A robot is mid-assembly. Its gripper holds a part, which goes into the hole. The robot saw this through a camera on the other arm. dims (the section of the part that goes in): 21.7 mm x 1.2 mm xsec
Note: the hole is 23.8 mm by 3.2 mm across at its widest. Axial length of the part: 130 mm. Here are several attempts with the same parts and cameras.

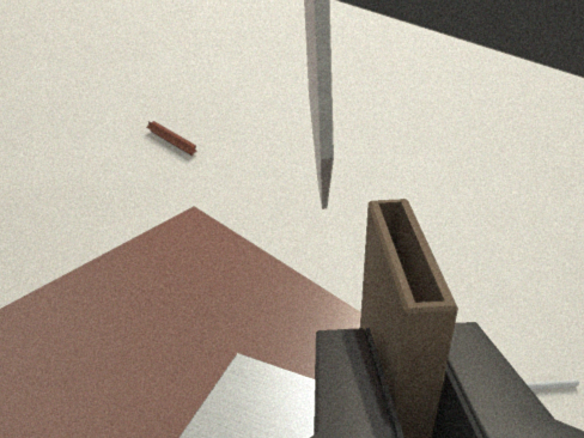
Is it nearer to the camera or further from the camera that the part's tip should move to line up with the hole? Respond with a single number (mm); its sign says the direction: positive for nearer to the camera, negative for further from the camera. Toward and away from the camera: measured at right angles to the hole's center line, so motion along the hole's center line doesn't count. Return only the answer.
-3.5
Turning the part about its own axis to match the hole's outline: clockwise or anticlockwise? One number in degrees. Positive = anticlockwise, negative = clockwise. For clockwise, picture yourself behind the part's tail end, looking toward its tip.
1
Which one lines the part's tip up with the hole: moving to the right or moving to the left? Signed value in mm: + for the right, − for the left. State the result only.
10.2
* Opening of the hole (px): (407, 245)
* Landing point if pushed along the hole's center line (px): (321, 257)

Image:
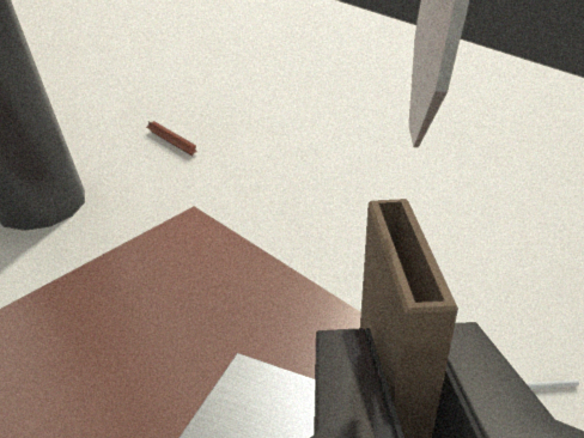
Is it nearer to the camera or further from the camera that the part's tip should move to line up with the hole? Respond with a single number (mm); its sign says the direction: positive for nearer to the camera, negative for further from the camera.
4.4
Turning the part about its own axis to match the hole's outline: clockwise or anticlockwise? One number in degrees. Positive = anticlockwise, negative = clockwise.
7
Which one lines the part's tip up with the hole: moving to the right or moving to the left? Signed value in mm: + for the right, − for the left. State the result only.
0.8
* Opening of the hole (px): (407, 245)
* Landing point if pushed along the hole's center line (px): (402, 228)
